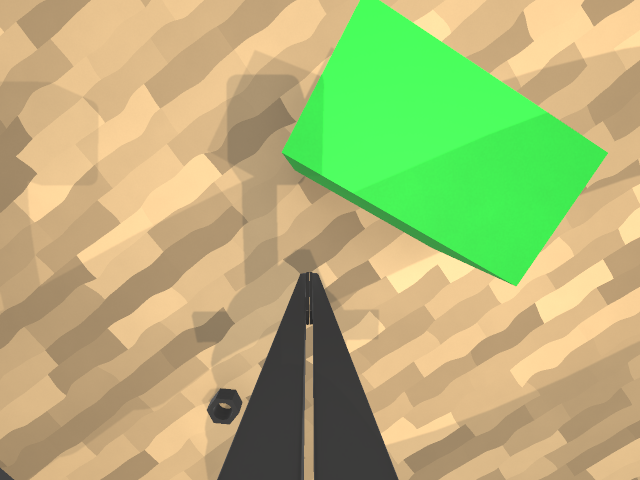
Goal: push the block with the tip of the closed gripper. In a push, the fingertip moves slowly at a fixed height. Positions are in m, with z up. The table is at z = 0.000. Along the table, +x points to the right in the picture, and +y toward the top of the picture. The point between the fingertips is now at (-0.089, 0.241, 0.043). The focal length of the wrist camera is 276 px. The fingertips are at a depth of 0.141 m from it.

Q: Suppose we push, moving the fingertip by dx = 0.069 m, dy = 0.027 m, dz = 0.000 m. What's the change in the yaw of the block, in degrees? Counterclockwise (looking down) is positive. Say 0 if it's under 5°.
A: 16

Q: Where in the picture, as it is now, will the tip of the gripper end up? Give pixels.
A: (446, 225)

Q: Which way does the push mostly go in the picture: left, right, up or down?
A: right
